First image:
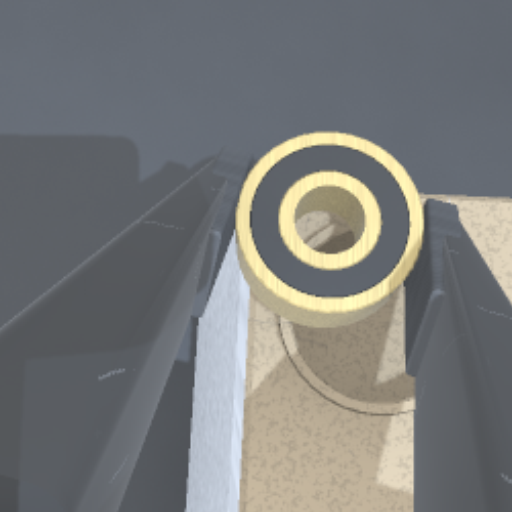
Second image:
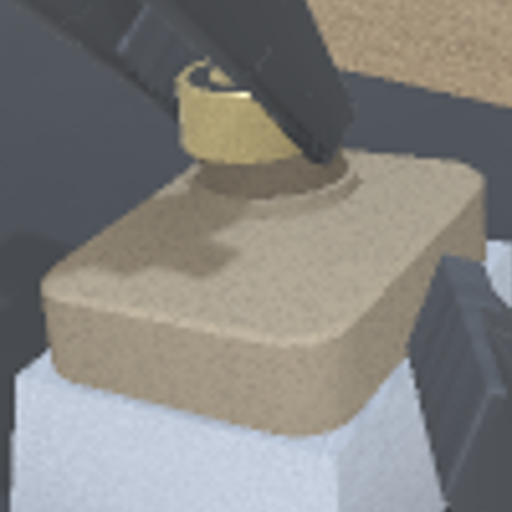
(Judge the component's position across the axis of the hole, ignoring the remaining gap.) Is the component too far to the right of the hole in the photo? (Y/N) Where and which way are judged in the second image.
N
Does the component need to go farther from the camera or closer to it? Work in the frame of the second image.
Closer to the camera, by 16 mm.
